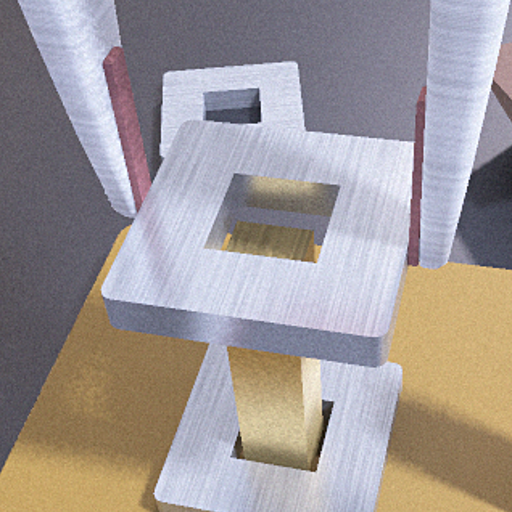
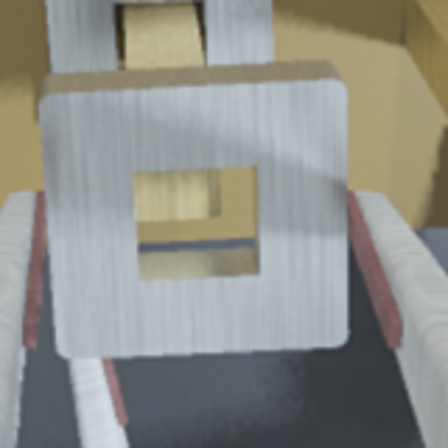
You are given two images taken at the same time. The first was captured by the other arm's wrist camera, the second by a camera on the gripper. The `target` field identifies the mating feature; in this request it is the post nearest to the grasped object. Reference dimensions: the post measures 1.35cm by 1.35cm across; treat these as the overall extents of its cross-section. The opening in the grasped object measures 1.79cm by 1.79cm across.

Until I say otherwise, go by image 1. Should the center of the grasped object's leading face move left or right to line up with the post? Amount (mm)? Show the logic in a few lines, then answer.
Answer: Leading end at (276, 248), post at (265, 253)
Gap along the axis ≈ 2.9 mm
Pushed straight on, it lands at (277, 260)
Its miss has a component of 11.5 px right
Scale that way ≈ 6.02 px/mm
Offset = 11.5 / 6.02 = 1.9 mm
=> Left, 1.9 mm
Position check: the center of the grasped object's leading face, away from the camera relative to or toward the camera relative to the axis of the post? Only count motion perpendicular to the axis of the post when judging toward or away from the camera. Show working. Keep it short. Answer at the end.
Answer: Image 1: leading end at (276, 248), post at (265, 253)
Image 2: leading end at (193, 198), post at (176, 180)
Let g be the gap along the axis, d the offset away from image 1's camera, and s the offset to the right in image 1
s ≈ 1.9 mm
In image 1 it looks 0.6 mm out along the axis: 0.71 g + 0.7 d - 0.01 s = 0.6
In image 2 it looks 2.8 mm out along the axis: 0.5 g - 0.84 d - 0.22 s = 2.8
Solving: g = 2.9 mm, d = -2.1 mm
=> Toward
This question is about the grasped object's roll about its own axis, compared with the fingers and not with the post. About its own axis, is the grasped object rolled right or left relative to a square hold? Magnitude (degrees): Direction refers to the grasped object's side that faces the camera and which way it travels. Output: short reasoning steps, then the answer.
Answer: Across its leading end, its midline runs from (151, 232) to (408, 265)
Square in the fingers, that would run from (153, 227) to (407, 270)
So it's rolled about 3° right
=> Right, 3°
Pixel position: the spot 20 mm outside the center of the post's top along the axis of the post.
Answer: (255, 159)
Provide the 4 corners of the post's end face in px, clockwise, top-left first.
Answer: (237, 220), (313, 230), (295, 287), (215, 276)
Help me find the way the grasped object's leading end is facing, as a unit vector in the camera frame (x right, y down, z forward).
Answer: [0.06, 0.65, 0.76]
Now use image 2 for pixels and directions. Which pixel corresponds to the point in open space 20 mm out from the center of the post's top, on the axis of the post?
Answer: (184, 256)
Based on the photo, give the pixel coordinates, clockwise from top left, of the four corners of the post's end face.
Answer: (129, 142), (218, 138), (221, 217), (134, 221)
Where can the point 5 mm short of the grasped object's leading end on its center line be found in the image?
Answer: (196, 216)
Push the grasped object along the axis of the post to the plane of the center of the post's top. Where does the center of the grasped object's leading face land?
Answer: (192, 188)
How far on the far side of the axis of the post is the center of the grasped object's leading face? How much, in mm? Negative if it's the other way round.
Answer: 1.6
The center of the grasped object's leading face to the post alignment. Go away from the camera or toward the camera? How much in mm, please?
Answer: Toward, 1.6 mm
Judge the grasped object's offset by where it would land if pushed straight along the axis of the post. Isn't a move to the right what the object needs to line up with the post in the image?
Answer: No
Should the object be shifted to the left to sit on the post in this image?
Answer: Yes
